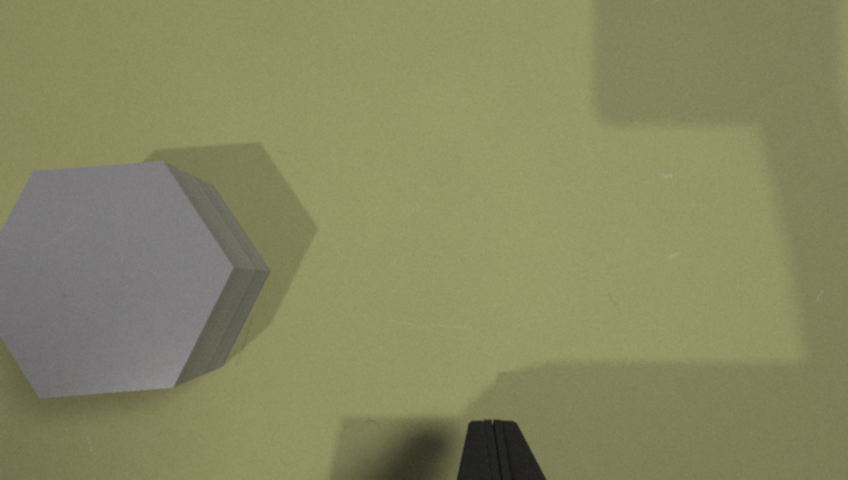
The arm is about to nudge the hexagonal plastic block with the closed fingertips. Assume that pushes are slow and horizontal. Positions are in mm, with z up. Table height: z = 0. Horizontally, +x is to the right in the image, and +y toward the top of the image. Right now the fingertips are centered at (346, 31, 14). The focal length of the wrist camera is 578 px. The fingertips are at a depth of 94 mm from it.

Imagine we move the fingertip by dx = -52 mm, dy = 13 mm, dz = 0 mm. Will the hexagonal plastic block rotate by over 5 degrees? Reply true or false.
true

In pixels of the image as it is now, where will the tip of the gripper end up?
(172, 348)

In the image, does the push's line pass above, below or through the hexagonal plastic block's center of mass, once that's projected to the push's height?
Below it

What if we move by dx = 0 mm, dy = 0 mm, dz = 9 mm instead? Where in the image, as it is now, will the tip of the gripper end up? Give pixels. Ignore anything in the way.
(498, 445)
